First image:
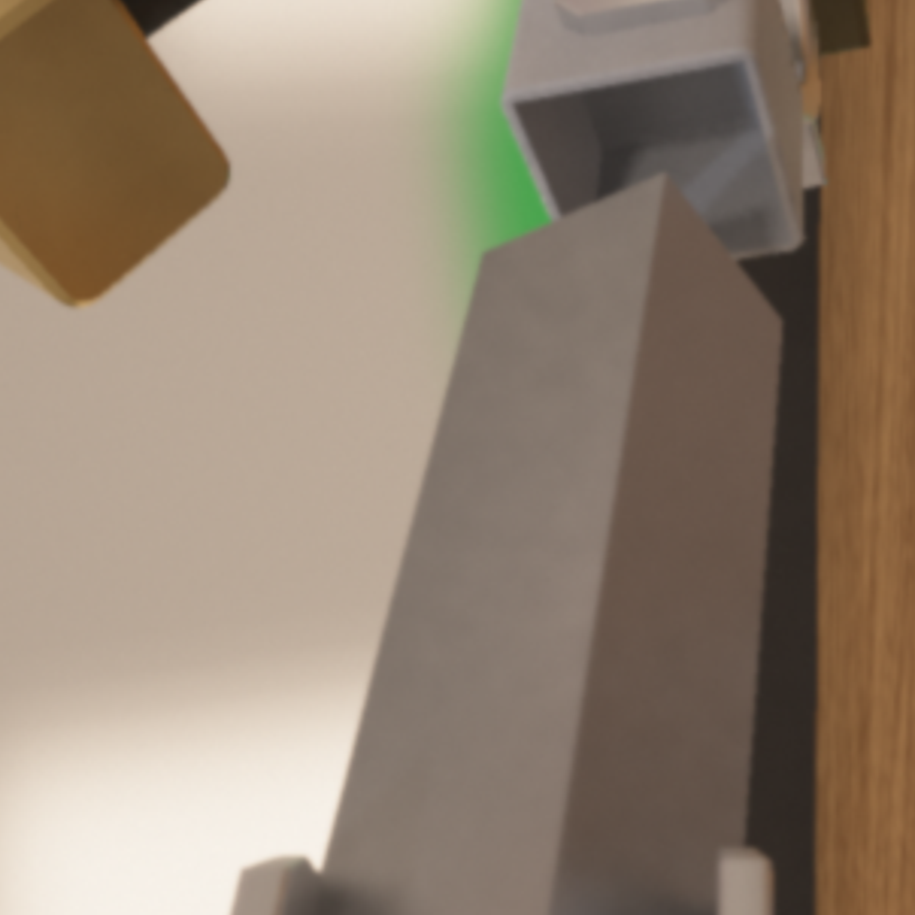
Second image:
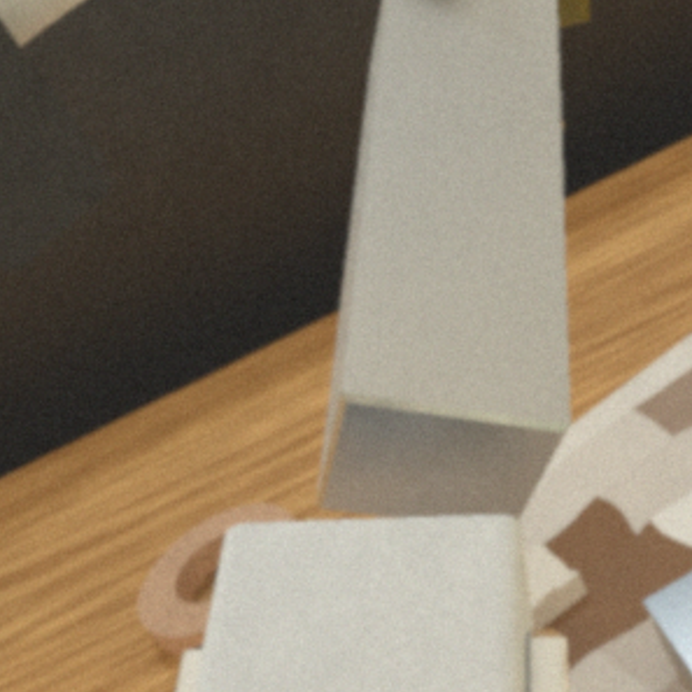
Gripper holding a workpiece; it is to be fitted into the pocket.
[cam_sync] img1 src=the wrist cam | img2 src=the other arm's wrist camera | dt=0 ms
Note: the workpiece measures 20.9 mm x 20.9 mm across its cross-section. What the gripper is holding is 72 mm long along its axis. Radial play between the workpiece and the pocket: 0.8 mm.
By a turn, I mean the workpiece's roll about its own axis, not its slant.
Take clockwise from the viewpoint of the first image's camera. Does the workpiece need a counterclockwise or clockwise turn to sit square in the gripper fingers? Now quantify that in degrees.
clockwise, 30°
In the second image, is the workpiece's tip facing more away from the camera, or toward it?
toward
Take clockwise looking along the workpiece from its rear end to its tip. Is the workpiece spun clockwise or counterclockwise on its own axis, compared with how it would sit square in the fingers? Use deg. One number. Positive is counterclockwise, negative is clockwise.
30
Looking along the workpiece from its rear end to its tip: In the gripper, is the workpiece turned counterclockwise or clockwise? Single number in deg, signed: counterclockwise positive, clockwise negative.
30
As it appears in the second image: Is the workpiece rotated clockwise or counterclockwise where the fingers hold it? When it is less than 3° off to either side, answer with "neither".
clockwise
